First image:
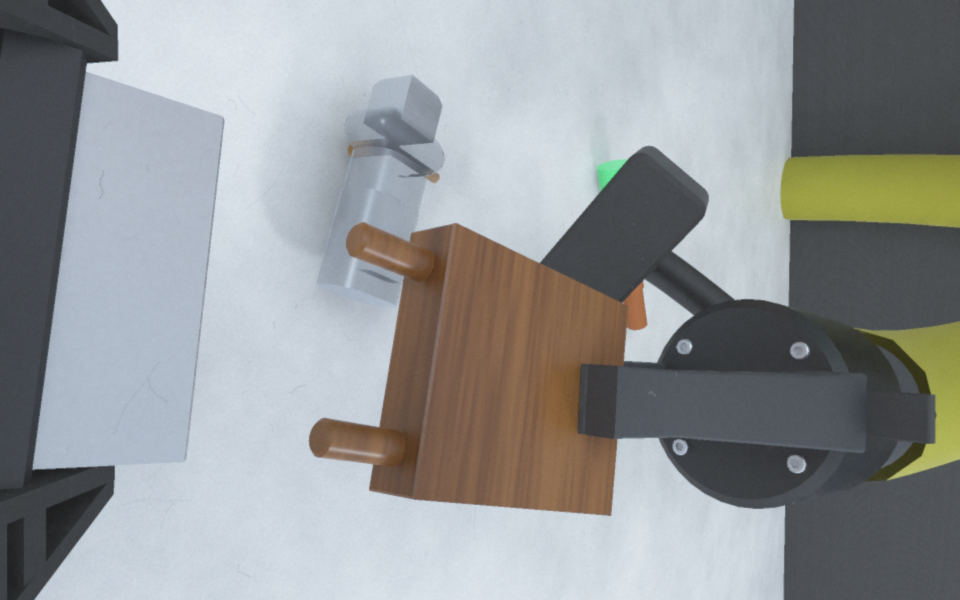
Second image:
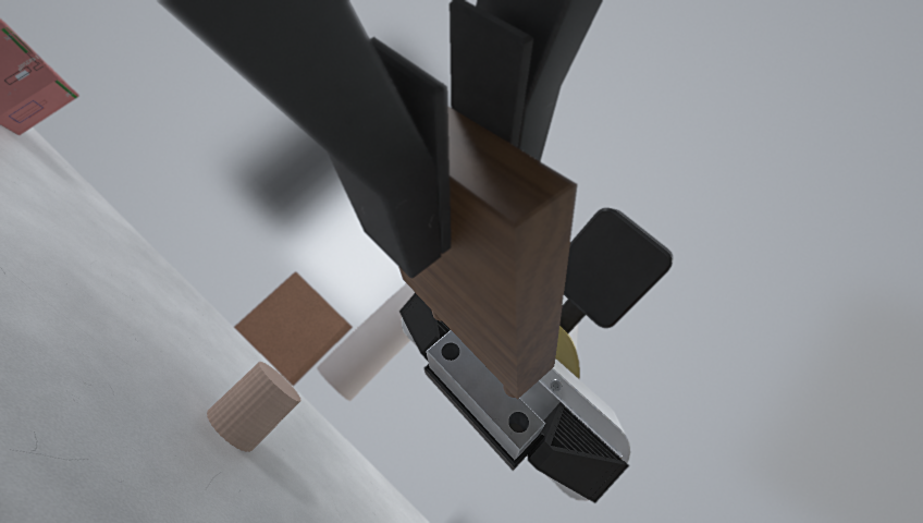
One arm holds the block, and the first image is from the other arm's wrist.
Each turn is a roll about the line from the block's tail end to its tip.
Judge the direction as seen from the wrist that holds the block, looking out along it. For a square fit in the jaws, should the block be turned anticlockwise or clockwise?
Anticlockwise
